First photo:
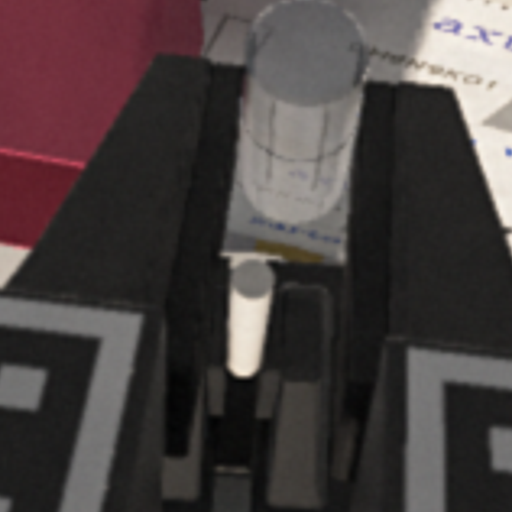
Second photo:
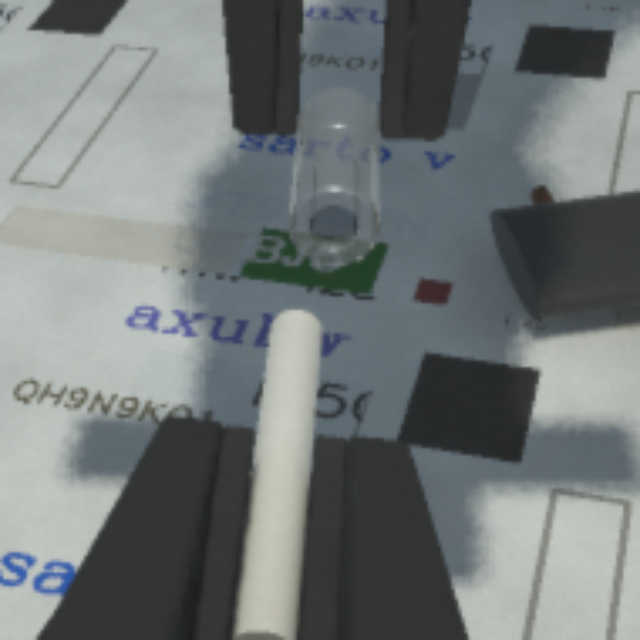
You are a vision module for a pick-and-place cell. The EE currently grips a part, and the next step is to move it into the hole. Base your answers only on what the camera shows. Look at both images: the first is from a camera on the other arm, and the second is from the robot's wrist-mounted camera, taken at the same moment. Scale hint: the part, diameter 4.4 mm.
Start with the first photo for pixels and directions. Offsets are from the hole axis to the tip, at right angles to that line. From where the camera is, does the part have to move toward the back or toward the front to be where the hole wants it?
back
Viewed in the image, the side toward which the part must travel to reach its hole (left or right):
Right
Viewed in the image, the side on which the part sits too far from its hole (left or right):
Left
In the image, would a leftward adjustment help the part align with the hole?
No
